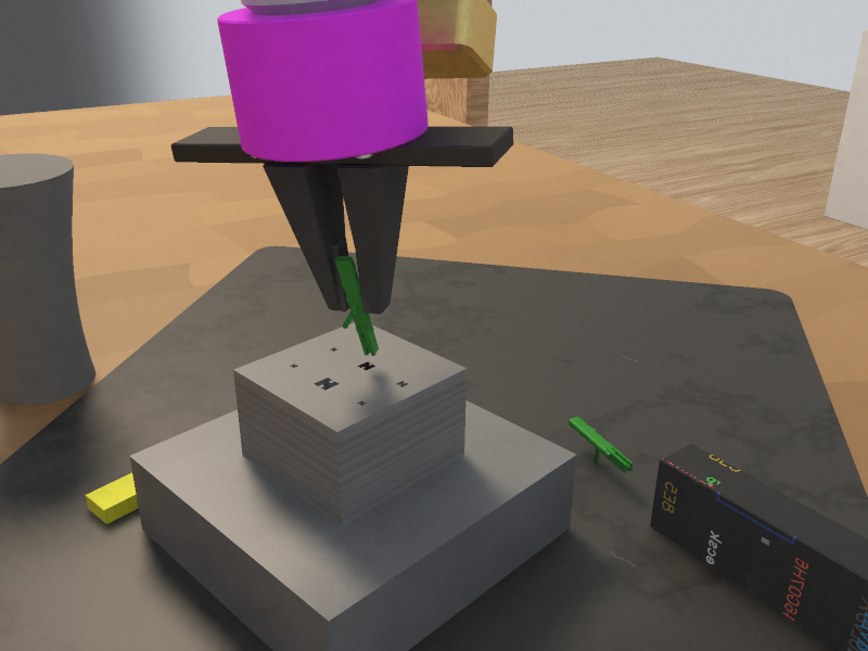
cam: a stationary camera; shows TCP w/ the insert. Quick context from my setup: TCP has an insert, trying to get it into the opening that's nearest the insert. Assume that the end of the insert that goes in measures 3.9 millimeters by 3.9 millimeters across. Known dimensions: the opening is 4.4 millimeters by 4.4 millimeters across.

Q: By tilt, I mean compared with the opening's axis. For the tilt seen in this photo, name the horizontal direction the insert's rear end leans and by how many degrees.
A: Left, 12°
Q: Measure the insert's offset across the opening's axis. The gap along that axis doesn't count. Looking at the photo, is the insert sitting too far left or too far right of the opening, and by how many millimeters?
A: Too far right, 1.9 mm
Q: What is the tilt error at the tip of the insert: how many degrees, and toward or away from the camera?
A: 13° away from the camera
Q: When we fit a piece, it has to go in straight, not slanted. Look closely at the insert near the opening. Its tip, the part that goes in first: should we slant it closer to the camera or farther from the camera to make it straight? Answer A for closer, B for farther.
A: A
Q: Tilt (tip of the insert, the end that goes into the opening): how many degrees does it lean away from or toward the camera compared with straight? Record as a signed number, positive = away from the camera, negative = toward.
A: 13°
